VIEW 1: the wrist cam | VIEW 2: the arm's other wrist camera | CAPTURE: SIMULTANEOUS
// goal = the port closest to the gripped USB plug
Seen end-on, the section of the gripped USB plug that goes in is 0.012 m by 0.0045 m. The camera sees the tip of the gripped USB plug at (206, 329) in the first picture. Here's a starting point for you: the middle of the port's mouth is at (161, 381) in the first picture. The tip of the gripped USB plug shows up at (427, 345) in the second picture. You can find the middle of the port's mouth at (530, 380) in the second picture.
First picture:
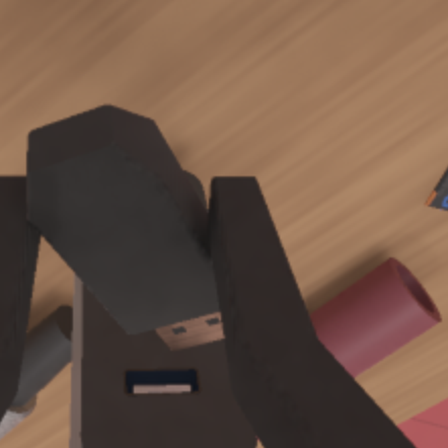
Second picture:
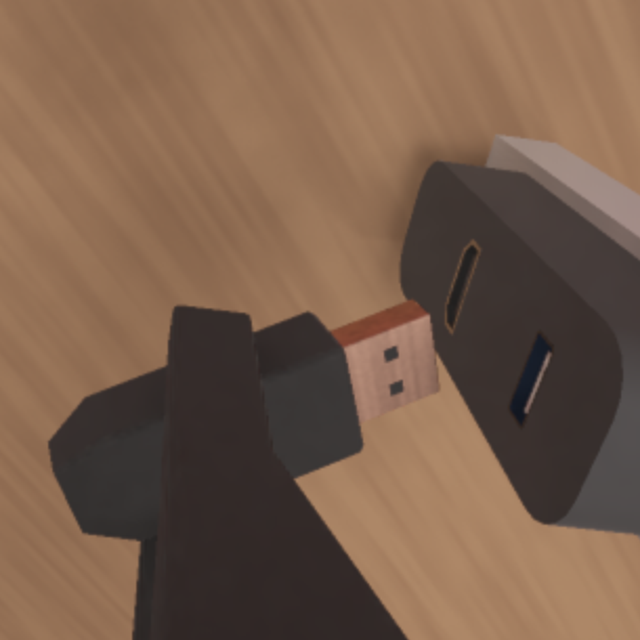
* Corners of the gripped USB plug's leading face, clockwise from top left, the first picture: (168, 325), (241, 306), (246, 333), (171, 352)
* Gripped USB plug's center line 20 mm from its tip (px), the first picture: (159, 263)
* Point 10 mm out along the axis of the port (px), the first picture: (163, 339)
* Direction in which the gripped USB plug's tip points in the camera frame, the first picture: [0.39, 0.64, 0.66]
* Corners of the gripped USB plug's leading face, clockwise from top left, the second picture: (412, 297), (431, 314), (441, 392), (423, 373)
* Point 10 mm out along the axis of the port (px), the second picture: (458, 371)
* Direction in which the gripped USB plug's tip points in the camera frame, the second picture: [0.93, -0.36, 0.08]
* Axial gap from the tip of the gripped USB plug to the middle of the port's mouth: 17.6 mm
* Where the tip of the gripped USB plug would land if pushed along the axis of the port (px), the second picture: (562, 362)
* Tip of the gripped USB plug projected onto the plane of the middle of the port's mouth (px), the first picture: (200, 406)
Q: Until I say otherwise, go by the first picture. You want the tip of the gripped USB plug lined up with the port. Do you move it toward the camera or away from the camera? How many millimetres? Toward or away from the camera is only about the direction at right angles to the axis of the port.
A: 4.4 mm away
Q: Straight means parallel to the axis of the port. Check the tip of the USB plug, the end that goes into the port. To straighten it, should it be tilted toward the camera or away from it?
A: Toward the camera
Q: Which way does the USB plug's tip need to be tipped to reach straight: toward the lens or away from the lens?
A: Toward the lens, by 18.3°.
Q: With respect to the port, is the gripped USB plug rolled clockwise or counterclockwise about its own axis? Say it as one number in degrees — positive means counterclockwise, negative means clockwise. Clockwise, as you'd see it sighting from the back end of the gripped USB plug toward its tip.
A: -2.2
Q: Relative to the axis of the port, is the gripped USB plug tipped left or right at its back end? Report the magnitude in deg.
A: 21.3 degrees left
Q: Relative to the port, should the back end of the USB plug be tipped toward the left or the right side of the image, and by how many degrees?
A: Toward the right side, 21.3 degrees
